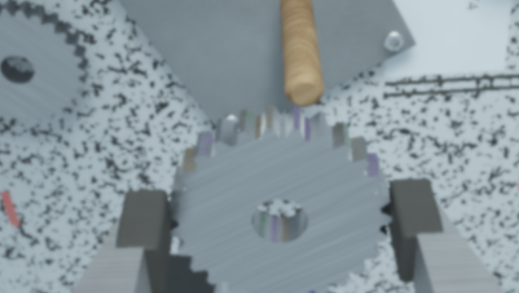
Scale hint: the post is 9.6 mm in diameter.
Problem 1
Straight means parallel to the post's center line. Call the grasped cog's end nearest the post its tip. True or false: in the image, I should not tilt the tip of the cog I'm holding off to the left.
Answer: False
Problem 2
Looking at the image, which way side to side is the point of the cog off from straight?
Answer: Right
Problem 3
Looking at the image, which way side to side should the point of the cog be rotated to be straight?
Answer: Left
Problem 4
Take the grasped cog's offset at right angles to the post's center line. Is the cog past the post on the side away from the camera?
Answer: No
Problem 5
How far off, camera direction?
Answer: 8.4 mm too close to the camera.
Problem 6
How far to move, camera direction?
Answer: 8.4 mm away from the camera.
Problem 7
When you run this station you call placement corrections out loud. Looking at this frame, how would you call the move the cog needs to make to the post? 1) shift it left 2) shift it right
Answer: 2
